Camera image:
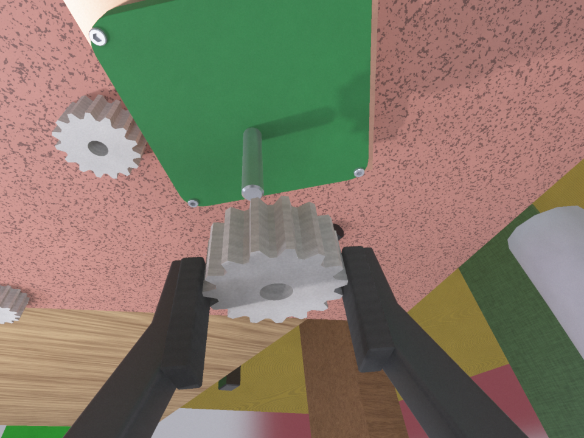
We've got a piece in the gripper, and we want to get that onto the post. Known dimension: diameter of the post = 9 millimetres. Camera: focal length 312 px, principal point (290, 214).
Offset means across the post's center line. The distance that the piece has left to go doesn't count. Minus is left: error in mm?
7.0 mm
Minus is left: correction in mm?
-7.0 mm
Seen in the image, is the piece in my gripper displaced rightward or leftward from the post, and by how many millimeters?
Rightward, 7.0 mm
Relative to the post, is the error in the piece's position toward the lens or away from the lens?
Toward the lens
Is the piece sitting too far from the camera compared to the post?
No
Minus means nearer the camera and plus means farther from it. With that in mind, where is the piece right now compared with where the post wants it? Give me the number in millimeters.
-0.9 mm
